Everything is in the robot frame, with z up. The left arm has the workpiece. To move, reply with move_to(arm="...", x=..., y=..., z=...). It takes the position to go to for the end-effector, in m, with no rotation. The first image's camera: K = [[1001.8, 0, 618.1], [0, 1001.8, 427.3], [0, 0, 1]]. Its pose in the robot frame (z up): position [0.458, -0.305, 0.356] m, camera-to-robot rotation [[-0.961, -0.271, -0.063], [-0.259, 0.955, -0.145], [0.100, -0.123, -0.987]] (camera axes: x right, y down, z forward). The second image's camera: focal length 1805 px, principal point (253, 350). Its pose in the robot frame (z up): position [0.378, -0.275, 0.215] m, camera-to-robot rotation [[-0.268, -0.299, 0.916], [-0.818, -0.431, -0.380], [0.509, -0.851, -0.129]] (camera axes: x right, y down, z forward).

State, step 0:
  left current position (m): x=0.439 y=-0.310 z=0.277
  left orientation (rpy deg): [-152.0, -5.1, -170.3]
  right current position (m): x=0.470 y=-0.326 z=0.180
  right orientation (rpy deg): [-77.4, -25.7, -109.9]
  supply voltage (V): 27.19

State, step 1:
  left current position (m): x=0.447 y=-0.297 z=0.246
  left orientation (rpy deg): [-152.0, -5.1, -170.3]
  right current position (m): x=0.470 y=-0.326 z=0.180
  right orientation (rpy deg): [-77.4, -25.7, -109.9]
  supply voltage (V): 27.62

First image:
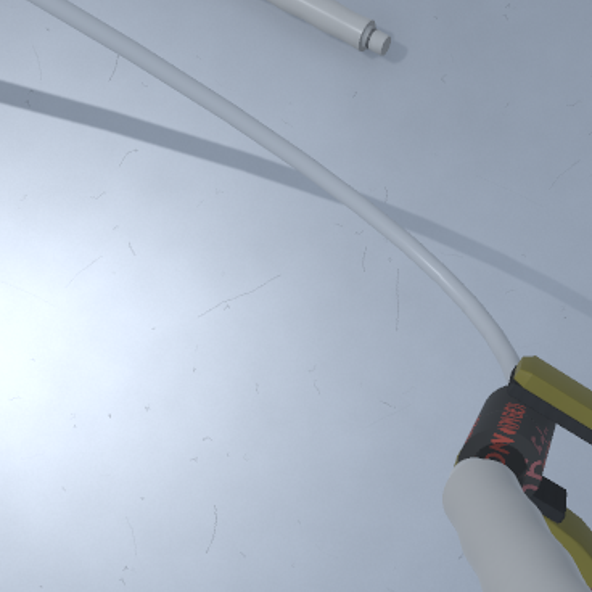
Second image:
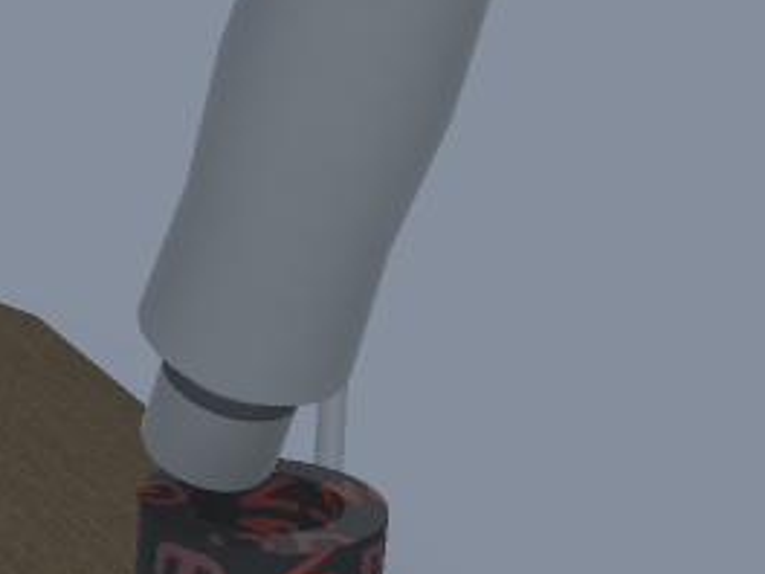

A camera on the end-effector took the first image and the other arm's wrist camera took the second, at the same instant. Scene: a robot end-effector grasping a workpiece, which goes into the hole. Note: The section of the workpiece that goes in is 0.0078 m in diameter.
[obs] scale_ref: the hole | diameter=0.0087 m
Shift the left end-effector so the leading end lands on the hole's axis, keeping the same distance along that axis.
move_to(arm="left", x=0.443, y=-0.299, z=0.247)

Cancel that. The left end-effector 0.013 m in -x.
move_to(arm="left", x=0.434, y=-0.297, z=0.246)
